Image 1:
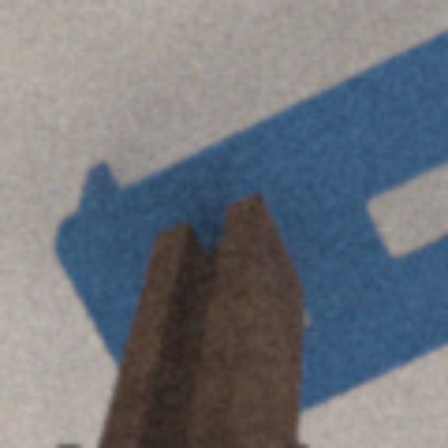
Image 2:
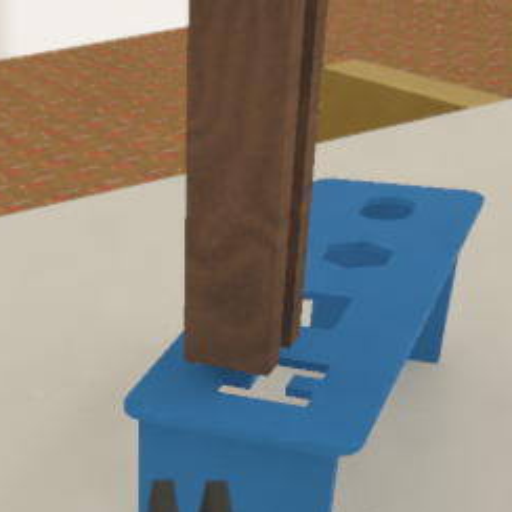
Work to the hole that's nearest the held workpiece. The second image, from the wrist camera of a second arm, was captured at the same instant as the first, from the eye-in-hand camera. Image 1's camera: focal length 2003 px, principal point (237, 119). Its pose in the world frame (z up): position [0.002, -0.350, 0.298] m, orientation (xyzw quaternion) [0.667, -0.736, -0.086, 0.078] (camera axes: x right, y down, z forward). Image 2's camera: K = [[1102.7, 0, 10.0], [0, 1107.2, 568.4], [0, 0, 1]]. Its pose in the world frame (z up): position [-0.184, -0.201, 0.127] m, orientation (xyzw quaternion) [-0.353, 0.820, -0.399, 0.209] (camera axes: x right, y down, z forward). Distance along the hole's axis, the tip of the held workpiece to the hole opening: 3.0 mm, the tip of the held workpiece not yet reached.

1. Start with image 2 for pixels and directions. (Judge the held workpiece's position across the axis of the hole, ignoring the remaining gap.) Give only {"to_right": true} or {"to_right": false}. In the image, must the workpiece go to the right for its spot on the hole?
{"to_right": true}
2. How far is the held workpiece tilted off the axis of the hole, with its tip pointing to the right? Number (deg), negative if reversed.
+1
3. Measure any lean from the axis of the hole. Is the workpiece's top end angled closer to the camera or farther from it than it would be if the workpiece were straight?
It's angled closer to the camera.
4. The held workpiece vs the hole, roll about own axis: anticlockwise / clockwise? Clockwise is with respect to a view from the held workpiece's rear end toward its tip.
Clockwise
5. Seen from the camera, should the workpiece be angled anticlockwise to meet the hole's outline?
Yes
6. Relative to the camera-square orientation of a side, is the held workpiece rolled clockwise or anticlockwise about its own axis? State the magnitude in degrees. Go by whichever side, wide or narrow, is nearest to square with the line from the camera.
20 deg clockwise
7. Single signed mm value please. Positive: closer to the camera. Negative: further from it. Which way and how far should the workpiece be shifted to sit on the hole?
4.0
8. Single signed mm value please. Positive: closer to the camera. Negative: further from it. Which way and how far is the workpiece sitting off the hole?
-4.0
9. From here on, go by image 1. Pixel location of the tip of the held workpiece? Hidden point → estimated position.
(231, 261)
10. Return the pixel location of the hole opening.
(235, 301)
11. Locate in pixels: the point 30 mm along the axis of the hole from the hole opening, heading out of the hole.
(235, 381)
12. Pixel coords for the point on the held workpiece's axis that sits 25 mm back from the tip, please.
(221, 327)
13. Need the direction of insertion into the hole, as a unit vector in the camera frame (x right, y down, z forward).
[0.00, -0.23, 0.97]
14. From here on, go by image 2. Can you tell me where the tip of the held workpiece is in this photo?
(242, 349)
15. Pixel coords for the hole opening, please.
(272, 377)
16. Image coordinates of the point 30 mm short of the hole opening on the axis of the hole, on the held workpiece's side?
(287, 199)
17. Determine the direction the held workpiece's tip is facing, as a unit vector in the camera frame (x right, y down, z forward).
[0.09, 0.77, 0.63]
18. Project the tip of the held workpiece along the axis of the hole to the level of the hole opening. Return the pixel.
(240, 365)
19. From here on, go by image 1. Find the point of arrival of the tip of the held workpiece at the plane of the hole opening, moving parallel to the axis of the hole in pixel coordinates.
(231, 254)
